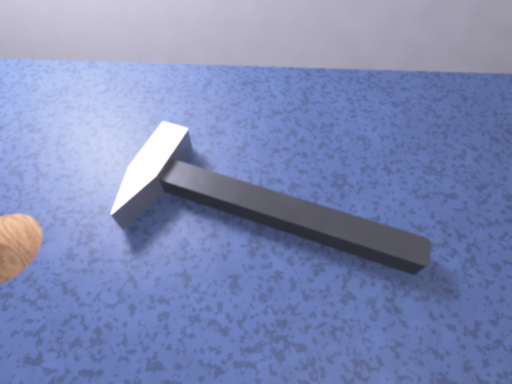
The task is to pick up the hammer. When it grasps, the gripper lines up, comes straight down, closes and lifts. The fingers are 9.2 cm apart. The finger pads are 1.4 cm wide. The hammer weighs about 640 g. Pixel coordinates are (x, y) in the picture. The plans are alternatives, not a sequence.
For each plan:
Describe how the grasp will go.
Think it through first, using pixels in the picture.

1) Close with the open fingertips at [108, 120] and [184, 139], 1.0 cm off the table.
Way in: a finger hits the hammer at [178, 132].
Answer: A finger hits the hammer on the way in.

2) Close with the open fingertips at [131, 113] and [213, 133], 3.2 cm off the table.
Way in: clear.
Between the pads: nothing. They close 0.3 cm short of it.
Answer: The fingers miss it, and close on air.
